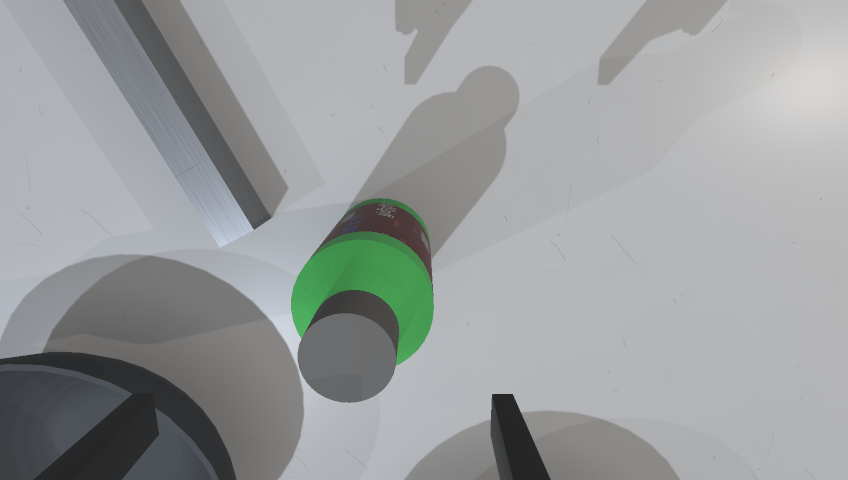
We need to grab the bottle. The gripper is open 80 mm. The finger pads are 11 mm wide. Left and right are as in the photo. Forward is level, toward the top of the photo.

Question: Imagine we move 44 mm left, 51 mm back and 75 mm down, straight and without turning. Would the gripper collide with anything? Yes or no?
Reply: No

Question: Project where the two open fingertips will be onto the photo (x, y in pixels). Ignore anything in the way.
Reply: [162, 415] and [356, 415]
